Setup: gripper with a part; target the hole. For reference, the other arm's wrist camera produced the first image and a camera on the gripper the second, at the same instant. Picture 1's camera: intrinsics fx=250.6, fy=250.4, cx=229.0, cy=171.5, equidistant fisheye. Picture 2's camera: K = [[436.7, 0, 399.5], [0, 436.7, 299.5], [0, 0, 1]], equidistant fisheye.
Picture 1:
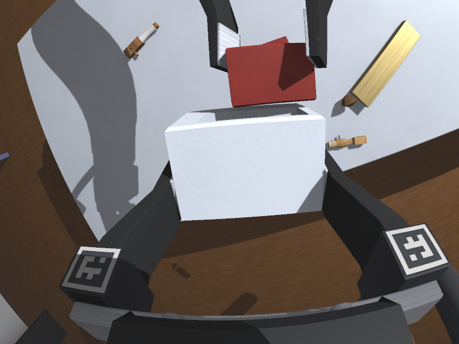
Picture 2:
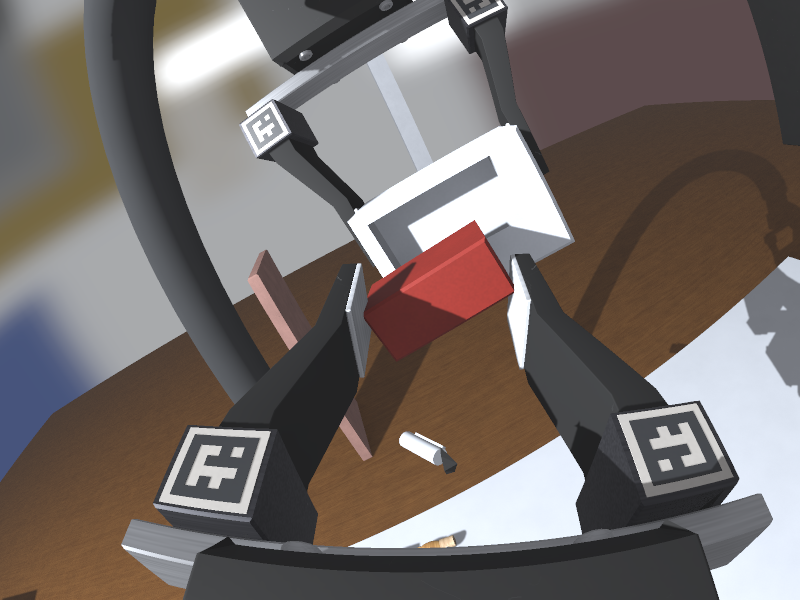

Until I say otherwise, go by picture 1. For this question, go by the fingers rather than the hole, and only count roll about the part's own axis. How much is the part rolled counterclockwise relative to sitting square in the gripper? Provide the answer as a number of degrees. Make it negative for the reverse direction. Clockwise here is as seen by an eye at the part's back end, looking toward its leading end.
30

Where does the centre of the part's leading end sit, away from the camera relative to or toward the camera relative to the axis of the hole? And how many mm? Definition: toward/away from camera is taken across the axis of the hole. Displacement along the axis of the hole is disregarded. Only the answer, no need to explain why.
Away, 13.3 mm

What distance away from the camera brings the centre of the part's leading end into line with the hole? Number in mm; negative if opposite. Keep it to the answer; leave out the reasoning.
-13.3

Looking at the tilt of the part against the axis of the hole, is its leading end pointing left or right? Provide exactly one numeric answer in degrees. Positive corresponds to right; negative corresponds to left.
1

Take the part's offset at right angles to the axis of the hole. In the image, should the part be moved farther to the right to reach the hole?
No

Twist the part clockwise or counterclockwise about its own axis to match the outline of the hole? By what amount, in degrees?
Clockwise, 3°

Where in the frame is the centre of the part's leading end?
x=272, y=101

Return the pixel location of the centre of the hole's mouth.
x=252, y=113

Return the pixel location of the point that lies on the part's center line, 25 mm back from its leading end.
x=266, y=47

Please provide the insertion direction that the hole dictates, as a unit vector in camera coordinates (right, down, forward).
[0.10, 0.92, 0.37]

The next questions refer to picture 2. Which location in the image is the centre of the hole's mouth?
x=445, y=221

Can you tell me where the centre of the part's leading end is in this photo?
x=436, y=273

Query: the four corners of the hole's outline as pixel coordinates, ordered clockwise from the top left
x=367, y=225, x=489, y=155, x=523, y=218, x=404, y=283

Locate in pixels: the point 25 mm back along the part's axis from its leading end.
x=438, y=302

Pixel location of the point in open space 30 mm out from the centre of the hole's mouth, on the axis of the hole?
x=448, y=246

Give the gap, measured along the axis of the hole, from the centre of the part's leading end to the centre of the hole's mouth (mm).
3.0 mm

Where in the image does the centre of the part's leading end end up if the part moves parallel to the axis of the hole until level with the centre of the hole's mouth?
x=436, y=270

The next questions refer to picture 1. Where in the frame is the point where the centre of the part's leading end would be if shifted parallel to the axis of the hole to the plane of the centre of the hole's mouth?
x=272, y=107

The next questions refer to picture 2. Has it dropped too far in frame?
Yes

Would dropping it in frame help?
No
